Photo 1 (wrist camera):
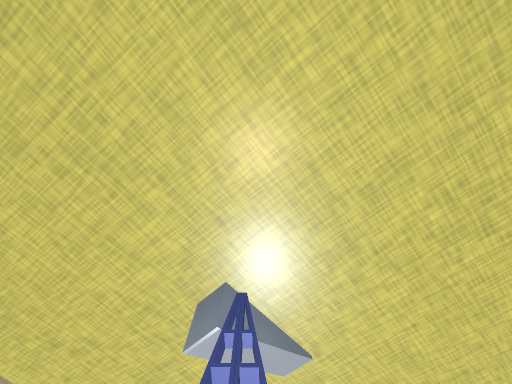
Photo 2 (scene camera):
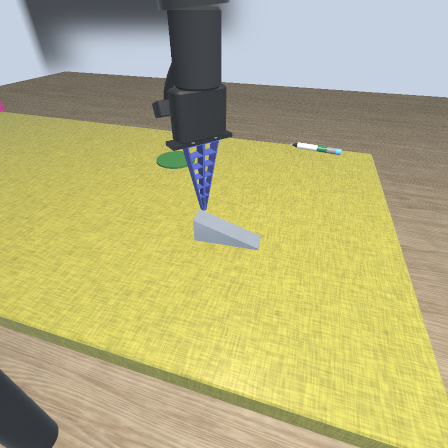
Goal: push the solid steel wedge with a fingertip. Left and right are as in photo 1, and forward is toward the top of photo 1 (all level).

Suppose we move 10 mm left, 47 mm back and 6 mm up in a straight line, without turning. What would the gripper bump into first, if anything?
The solid steel wedge
